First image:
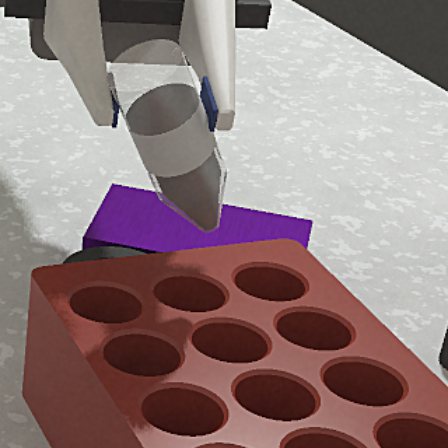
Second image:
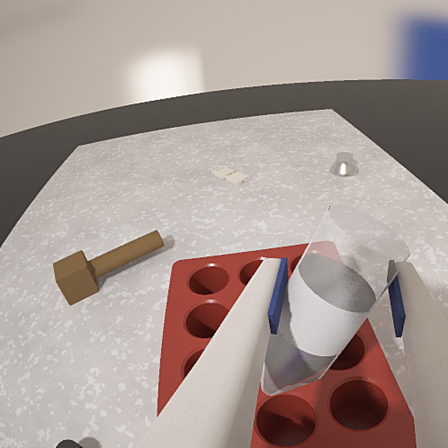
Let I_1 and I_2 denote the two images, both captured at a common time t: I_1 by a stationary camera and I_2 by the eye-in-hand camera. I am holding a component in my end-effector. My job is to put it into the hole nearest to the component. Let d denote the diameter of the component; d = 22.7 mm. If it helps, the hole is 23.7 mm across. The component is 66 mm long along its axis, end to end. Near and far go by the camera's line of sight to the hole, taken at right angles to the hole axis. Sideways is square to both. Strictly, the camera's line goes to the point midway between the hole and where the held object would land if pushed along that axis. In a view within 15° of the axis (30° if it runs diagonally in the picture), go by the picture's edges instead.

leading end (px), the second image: [269, 388]
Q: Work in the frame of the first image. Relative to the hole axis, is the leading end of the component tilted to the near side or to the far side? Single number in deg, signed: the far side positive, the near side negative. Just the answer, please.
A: 18
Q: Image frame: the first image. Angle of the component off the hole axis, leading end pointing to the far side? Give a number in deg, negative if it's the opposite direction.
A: 18
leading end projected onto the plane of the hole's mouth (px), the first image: [199, 292]
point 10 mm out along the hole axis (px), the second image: [282, 408]
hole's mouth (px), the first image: [189, 291]
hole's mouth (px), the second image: [285, 418]
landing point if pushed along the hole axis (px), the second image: [277, 416]
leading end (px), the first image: [210, 226]
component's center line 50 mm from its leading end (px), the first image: [161, 107]
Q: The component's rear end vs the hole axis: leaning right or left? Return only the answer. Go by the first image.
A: left
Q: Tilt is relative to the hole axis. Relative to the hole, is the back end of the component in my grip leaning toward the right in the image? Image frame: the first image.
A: No
